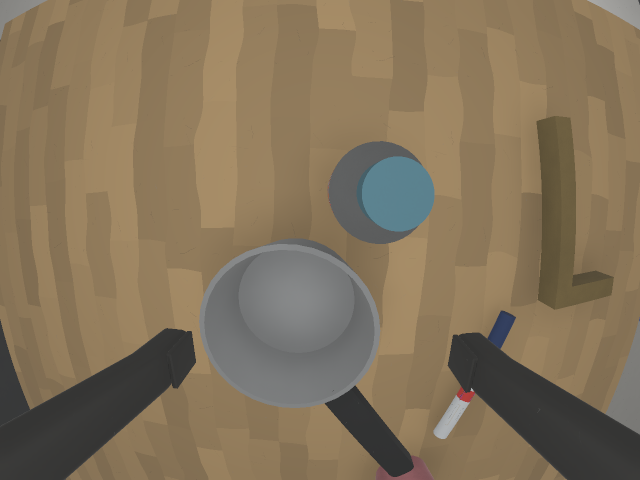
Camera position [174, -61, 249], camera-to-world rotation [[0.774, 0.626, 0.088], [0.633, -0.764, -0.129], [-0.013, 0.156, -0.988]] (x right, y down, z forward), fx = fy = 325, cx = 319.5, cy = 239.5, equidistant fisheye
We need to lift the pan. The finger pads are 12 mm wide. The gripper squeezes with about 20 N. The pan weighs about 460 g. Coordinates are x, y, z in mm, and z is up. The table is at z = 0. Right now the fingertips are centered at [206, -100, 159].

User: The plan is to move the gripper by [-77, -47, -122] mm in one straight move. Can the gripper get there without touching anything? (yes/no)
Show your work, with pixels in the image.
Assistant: Path of the gripper's tip: [322, 354] to [195, 246]
Height above the table: 159 mm to 36 mm
After 116 mm, a finger hits the pan at [277, 251].
Answer: no
